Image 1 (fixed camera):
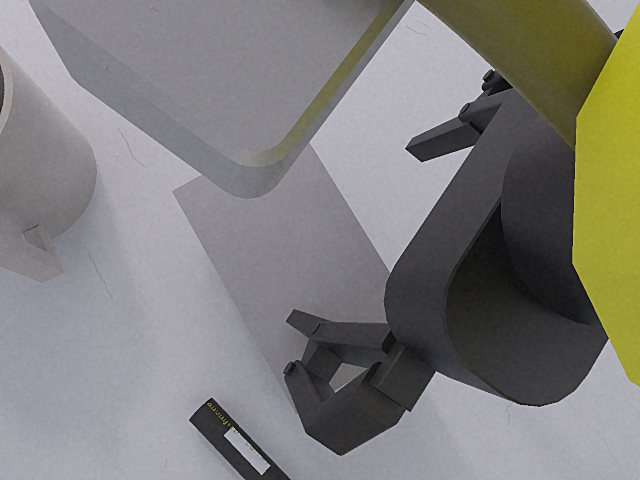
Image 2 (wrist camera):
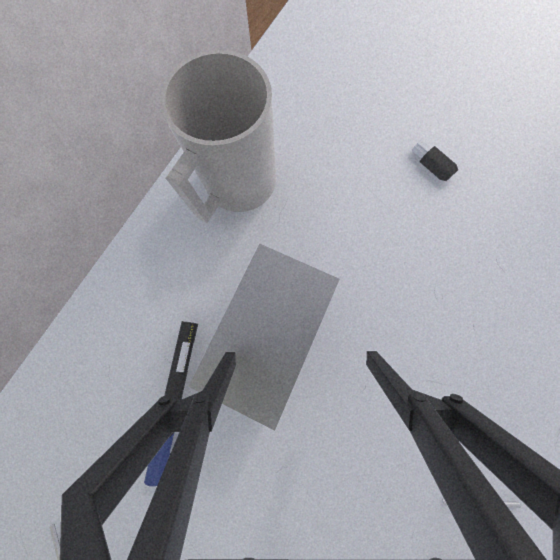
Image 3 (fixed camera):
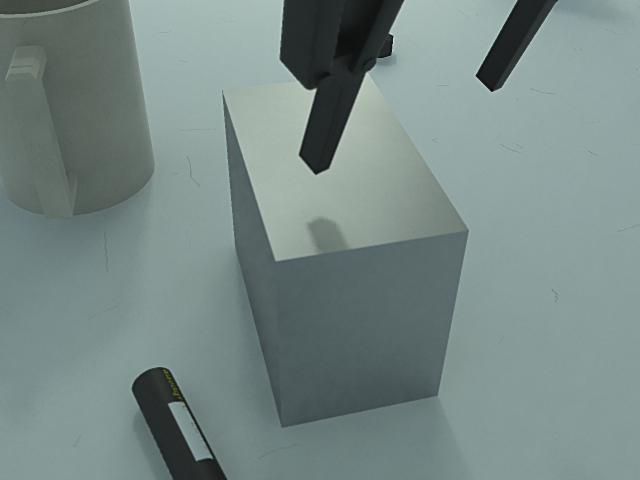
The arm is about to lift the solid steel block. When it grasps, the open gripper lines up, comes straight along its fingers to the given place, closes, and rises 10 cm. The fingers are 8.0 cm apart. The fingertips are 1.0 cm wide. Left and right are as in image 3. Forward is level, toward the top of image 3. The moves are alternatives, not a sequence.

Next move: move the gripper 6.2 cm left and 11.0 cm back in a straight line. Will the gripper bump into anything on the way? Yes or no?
No

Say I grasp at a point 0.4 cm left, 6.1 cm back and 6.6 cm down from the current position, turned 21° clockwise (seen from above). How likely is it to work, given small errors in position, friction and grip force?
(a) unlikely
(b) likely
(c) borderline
a

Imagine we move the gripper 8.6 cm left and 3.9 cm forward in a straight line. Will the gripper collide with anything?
No
